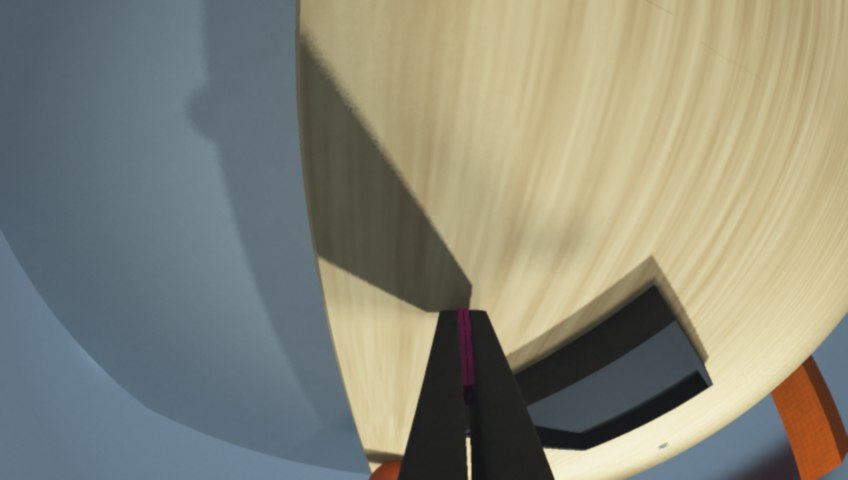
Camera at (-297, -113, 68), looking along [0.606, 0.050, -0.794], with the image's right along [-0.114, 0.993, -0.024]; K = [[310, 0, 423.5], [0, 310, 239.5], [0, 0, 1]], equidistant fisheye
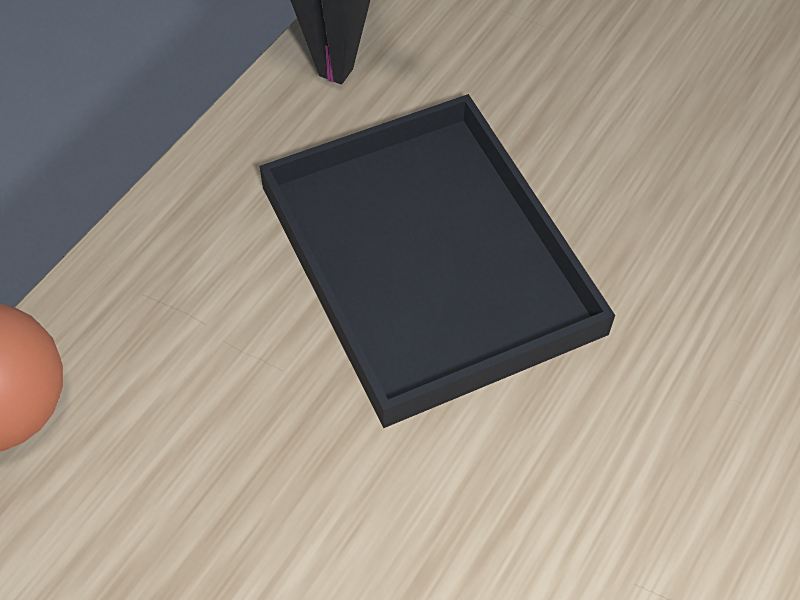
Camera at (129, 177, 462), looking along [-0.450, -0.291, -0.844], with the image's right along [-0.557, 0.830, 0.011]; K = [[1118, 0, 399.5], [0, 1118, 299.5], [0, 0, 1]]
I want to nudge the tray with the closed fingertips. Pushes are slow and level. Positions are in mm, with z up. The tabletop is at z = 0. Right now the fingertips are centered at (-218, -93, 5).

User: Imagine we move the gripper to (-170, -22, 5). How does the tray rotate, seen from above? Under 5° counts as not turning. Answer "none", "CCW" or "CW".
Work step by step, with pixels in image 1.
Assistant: The push goes from (461, 320) to (577, 382).
In image 1, it goes mostly right.
The center of mass is at (608, 396).
The push's line passes through the center of mass.
Pushing right, through the center of mass, slides it with almost no turn.
Answer: none
